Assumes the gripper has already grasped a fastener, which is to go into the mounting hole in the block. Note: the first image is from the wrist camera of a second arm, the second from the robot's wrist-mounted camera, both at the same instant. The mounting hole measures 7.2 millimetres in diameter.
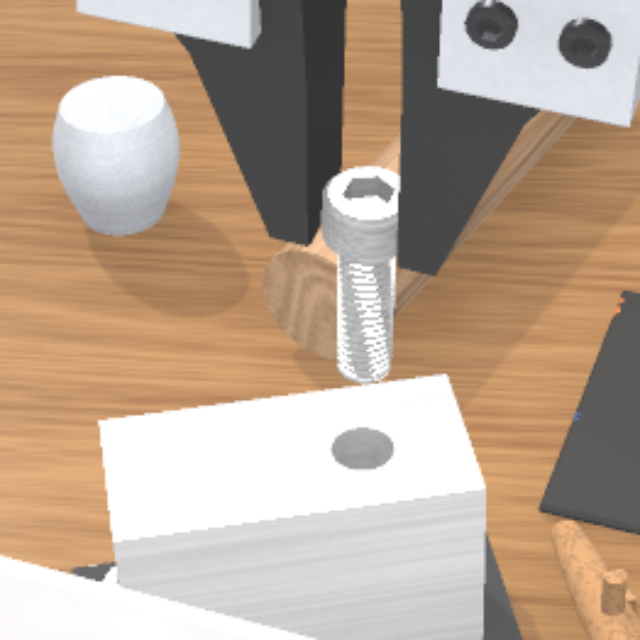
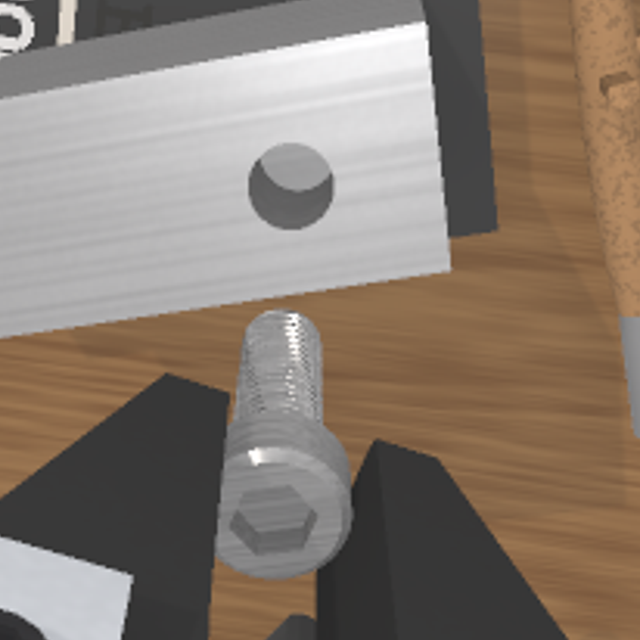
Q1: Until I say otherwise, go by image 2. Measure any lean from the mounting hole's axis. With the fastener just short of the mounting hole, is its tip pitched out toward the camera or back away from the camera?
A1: Out toward the camera
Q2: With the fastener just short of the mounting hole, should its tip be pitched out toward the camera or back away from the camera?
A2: Back away from the camera
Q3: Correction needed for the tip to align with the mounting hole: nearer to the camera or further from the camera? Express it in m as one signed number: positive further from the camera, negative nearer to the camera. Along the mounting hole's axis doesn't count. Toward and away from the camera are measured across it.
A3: -0.007
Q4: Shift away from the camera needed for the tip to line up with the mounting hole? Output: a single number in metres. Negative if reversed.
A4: -0.007
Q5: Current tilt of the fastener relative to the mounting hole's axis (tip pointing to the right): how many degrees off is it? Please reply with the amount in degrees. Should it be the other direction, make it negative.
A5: -3
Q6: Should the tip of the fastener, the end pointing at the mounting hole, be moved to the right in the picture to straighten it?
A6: Yes
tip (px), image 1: (363, 364)
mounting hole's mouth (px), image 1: (362, 448)
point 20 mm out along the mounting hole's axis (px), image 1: (359, 312)
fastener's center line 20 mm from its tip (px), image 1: (368, 223)
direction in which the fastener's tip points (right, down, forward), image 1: [0.00, 0.77, 0.64]
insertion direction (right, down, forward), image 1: [0.04, 0.82, 0.57]
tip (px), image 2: (281, 344)
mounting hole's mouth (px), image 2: (291, 187)
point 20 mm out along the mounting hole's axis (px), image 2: (276, 258)
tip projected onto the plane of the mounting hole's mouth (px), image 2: (293, 268)
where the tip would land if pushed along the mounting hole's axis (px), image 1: (366, 491)
